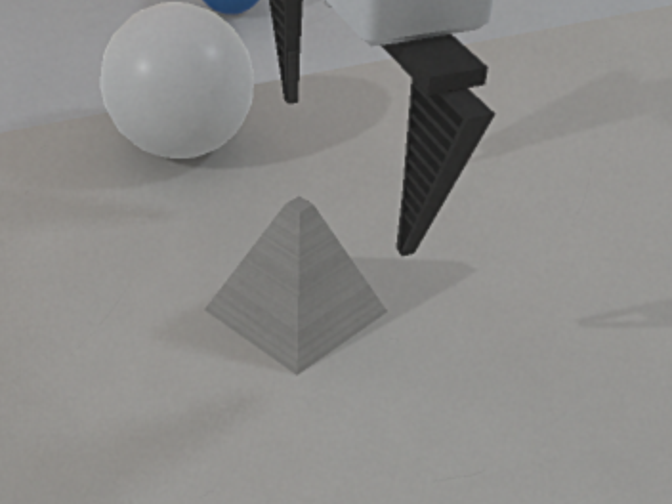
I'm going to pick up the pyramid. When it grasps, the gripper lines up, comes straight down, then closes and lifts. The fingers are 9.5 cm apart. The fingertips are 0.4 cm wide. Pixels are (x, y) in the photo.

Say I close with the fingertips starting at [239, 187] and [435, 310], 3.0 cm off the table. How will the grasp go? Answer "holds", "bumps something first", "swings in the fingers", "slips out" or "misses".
holds
